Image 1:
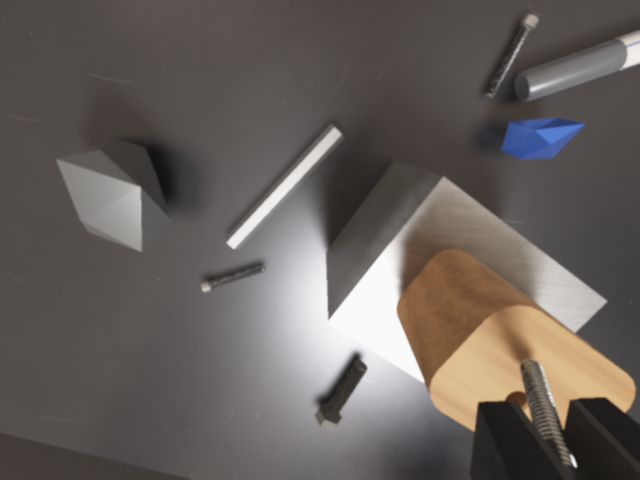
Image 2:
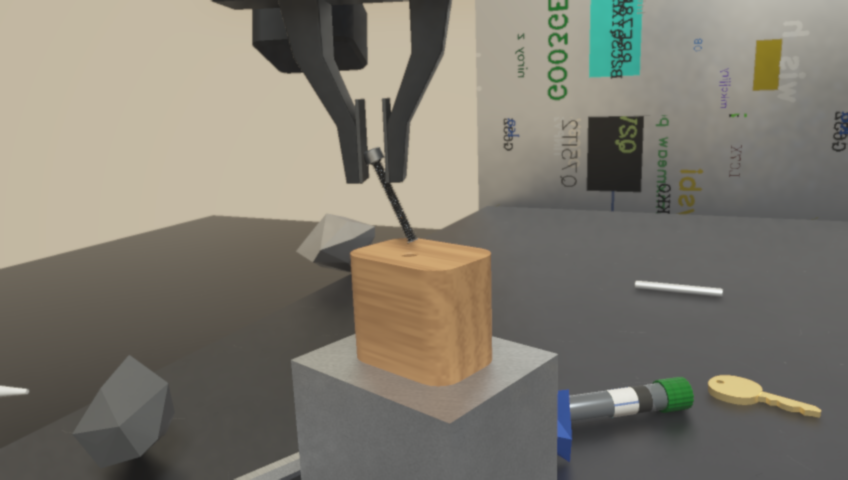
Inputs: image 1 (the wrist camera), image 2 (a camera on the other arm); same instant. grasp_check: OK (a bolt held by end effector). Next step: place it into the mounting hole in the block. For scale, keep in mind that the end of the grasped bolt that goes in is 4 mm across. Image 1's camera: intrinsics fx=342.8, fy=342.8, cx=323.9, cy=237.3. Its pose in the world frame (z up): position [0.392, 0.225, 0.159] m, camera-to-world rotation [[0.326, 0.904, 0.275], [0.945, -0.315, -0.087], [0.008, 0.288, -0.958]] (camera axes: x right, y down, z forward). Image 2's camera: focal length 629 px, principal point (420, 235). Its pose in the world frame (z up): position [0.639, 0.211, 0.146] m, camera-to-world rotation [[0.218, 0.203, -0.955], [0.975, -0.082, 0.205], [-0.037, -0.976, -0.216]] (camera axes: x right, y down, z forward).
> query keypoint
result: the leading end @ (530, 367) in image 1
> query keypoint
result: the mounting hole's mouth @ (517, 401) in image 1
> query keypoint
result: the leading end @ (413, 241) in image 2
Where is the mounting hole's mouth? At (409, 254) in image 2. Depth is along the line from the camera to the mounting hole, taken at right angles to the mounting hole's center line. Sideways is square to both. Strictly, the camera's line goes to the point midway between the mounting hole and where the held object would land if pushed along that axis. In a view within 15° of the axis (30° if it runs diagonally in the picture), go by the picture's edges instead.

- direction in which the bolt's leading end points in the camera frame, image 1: [0.39, -0.18, 0.90]
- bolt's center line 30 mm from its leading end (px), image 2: (373, 155)
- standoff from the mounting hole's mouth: 1.7 mm
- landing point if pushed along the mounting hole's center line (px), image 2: (413, 246)
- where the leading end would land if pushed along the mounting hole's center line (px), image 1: (525, 361)
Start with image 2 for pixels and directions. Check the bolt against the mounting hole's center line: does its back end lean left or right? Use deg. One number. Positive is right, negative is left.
-22
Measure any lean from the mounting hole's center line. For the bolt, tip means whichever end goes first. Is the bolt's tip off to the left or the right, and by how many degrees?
The right, 22°
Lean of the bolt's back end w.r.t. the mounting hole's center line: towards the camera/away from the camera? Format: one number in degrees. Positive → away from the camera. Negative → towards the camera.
+9
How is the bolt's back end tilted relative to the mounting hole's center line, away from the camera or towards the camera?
away
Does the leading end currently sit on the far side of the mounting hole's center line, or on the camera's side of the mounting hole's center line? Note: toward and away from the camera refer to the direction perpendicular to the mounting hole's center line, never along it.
far side
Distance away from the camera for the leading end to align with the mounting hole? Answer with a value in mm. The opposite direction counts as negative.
-9.9
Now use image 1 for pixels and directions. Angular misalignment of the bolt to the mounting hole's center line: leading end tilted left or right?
right
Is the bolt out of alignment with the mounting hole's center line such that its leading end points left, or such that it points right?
right
